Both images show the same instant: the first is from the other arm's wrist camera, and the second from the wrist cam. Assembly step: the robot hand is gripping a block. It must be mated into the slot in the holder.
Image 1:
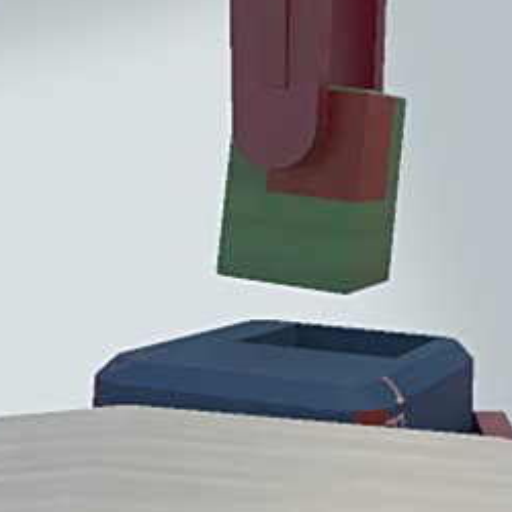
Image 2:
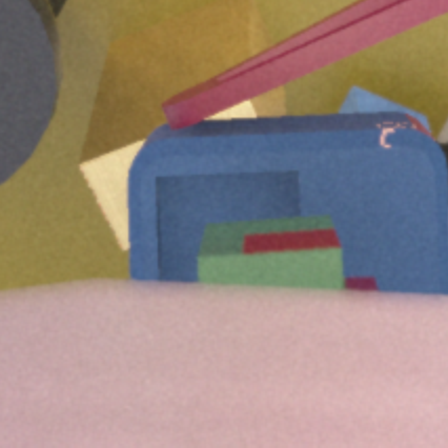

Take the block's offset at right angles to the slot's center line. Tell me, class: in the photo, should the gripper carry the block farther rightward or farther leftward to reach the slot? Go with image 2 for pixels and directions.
It should carry it farther leftward.
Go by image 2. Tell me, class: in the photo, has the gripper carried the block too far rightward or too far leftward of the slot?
It has carried it too far rightward.
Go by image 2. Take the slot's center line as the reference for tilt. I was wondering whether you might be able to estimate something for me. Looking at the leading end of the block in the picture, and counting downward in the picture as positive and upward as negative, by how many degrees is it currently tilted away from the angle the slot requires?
+4°
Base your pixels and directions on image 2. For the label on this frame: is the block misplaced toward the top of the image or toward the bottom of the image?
Bottom
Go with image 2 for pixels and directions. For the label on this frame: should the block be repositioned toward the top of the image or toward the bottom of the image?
Top
